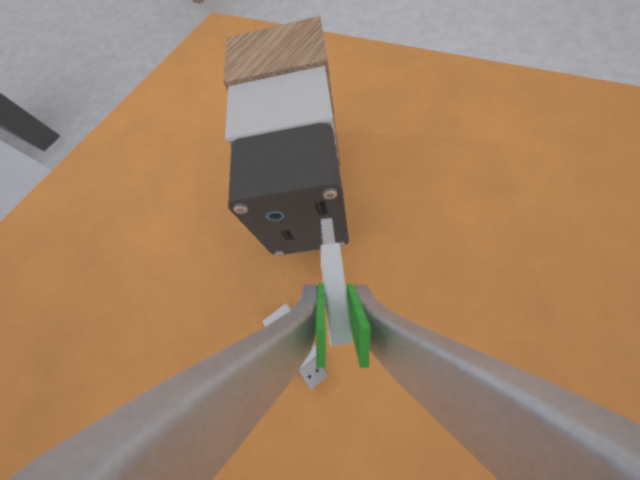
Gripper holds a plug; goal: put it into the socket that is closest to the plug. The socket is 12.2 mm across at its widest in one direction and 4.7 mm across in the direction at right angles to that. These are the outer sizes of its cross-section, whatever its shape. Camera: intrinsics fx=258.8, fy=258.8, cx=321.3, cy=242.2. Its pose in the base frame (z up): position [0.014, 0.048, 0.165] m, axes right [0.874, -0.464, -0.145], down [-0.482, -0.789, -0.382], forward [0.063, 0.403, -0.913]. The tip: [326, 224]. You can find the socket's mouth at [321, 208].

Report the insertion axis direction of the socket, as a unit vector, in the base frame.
[0.38, 0.93, 0.00]
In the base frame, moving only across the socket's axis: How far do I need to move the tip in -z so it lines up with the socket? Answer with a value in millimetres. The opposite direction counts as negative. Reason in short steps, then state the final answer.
Move right ≈ -1.2 mm, along [0.92, -0.38, -0.08]
Move away from the camera ≈ 5.8 mm, along [-0.08, 0.03, -1.00]
z: -1.2 × -0.08 + 5.8 × -1.0 = -5.7 mm
=> 5.7
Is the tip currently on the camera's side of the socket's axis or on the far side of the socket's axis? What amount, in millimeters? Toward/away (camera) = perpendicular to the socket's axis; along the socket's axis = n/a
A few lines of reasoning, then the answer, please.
Tip at [326, 224], socket at [321, 208]
Gap along the axis ≈ 11.4 mm
Pushed straight in, it lands at [323, 201]
Its miss has a component of 6.8 px towards the camera
Scale that way ≈ 1.17 px/mm
Offset = 6.8 / 1.17 = 5.8 mm
=> camera's side, 5.8 mm
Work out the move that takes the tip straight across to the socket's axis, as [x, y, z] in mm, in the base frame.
[-1.6, 0.6, -5.6]
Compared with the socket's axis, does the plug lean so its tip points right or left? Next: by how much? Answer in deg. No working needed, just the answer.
0 degrees
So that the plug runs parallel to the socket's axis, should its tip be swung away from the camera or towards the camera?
away
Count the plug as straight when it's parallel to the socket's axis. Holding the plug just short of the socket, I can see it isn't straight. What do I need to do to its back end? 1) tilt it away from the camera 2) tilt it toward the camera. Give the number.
2
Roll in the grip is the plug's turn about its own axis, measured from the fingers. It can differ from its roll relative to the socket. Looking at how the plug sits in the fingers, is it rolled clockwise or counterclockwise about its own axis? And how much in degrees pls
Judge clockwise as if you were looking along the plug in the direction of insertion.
0 degrees
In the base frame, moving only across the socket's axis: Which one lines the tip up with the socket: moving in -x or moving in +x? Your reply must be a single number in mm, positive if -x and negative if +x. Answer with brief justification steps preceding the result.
Move right ≈ -1.2 mm, along [0.92, -0.38, -0.08]
Move away from the camera ≈ 5.8 mm, along [-0.08, 0.03, -1.00]
x: -1.2 × 0.92 + 5.8 × -0.08 = -1.6 mm
=> 1.6
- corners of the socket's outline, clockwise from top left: [314, 202], [324, 200], [328, 214], [318, 215]
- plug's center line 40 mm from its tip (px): [338, 322]
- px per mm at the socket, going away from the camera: 1.1
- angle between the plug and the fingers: 61 degrees
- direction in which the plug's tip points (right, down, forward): [-0.10, -0.93, 0.36]
